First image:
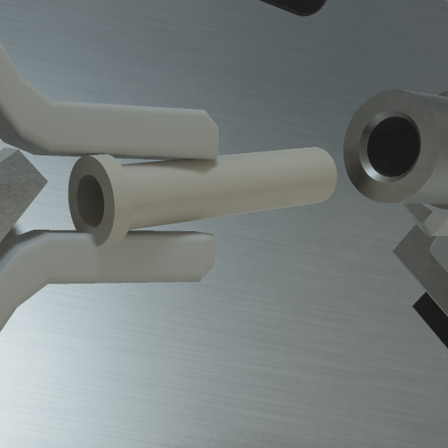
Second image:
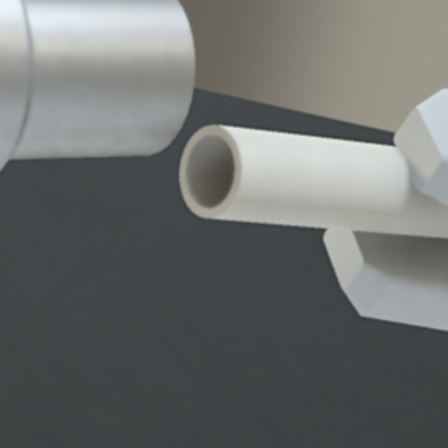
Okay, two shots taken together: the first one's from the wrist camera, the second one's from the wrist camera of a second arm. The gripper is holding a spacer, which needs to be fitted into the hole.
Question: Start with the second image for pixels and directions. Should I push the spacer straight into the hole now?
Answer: Not yet. Swing the spacer's rear end 6.4 deg toward the top of the picture and 2.9 deg to the near side, pivoting on its leading end. Move the spacer 7.5 mm toward the top of the picture and 3.1 mm to the far side. Then slide it straight in.
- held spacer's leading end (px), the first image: (315, 175)
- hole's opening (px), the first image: (388, 146)
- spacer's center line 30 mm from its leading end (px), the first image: (98, 200)
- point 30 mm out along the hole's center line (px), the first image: (182, 128)
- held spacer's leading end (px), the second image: (209, 171)
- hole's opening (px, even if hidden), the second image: (141, 67)
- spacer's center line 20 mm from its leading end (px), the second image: (417, 192)
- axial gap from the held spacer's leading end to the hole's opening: 3.4 mm
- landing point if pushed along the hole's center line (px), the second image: (168, 172)
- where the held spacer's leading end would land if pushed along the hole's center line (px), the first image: (334, 176)
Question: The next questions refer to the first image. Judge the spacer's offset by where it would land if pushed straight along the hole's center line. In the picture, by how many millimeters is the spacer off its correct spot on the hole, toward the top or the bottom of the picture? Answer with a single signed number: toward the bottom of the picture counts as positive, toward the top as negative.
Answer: +3.8 mm
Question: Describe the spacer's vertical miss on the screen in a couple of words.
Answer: Too far down
